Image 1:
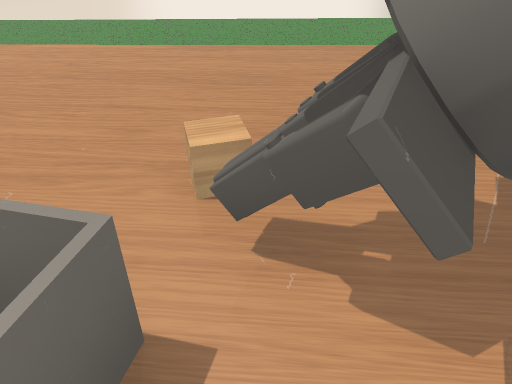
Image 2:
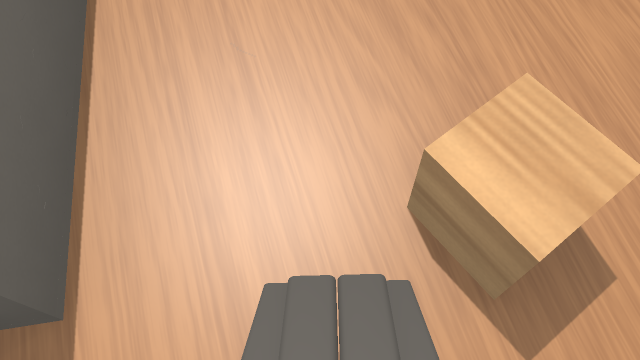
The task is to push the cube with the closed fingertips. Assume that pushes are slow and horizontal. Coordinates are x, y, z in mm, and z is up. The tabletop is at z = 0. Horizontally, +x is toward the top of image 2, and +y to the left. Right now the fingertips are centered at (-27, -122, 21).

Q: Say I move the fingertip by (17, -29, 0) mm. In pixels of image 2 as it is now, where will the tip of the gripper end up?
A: (509, 220)

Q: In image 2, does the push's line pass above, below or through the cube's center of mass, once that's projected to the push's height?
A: Below it

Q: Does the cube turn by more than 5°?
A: Yes.

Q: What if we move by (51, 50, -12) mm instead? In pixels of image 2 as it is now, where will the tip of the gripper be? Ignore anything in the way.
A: (112, 102)

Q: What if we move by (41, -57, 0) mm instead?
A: (636, 97)

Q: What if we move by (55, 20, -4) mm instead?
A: (240, 64)
